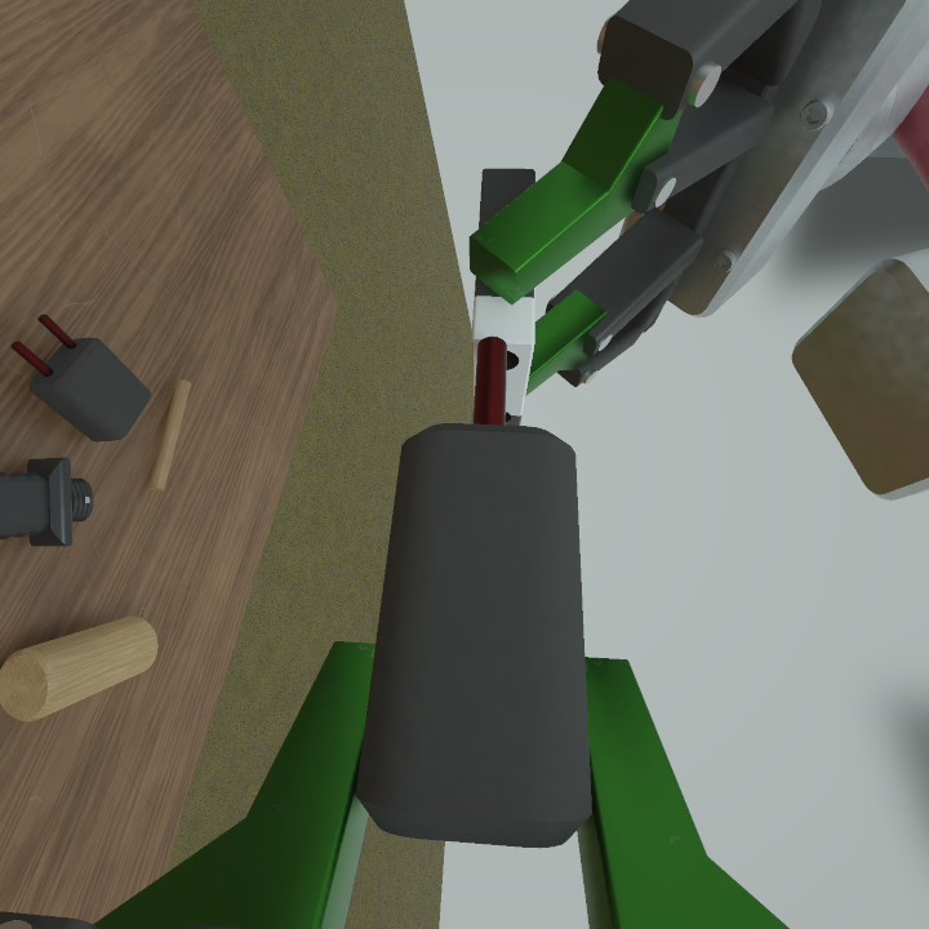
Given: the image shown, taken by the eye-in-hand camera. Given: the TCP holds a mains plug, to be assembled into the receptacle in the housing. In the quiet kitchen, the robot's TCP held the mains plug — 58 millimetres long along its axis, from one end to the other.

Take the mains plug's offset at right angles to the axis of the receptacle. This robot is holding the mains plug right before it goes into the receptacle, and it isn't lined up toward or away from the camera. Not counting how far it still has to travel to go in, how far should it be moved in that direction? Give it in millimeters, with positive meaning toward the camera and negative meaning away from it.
-6 mm

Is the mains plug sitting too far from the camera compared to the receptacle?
No

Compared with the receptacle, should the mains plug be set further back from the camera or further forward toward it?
Further back

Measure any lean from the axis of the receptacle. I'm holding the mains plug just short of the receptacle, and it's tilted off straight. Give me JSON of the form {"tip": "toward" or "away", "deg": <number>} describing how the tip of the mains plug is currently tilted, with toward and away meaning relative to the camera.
{"tip": "away", "deg": 3}

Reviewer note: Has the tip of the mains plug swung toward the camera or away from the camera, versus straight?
The tip has swung 3° away from the camera.

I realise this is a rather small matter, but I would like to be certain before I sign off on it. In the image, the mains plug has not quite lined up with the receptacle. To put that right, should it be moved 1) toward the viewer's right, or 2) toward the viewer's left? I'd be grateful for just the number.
1

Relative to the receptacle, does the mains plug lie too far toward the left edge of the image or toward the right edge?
It lies too far toward the left edge.
